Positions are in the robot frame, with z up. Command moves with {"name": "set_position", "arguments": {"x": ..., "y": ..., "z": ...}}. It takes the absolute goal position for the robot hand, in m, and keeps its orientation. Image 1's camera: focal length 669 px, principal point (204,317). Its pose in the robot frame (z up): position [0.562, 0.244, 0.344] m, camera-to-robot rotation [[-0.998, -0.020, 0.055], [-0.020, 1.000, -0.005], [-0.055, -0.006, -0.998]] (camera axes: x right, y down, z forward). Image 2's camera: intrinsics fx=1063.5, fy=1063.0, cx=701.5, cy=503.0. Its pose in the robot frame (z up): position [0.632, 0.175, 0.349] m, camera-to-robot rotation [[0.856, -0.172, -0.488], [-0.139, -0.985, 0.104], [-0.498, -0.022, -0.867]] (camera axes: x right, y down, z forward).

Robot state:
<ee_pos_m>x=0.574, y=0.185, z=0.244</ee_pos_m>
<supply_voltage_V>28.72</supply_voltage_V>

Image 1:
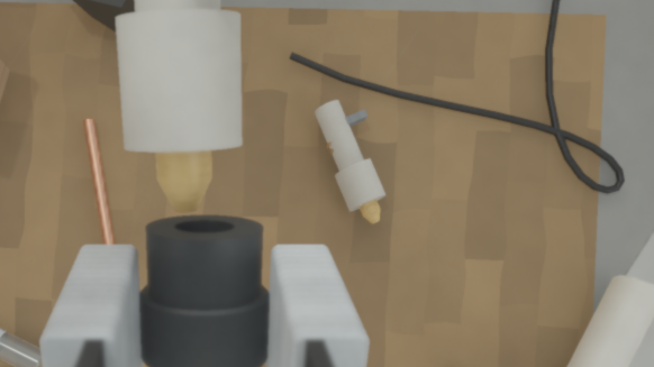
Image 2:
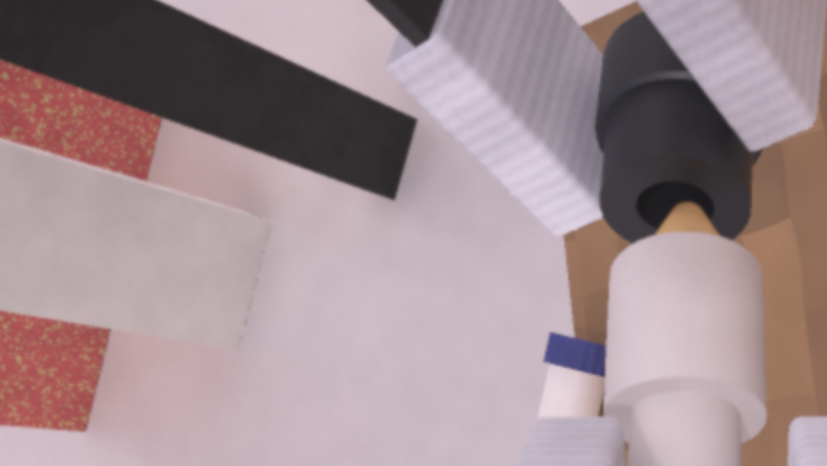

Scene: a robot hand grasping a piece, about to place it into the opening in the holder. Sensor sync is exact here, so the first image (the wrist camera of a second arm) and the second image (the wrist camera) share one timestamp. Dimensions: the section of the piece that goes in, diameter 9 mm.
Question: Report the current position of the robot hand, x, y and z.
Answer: x=0.574, y=0.185, z=0.244
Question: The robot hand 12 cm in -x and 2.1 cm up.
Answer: {"name": "set_position", "arguments": {"x": 0.454, "y": 0.185, "z": 0.265}}
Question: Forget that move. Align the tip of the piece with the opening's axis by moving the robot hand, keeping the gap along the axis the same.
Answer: {"name": "set_position", "arguments": {"x": 0.571, "y": 0.184, "z": 0.243}}
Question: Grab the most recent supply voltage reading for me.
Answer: 28.72 V
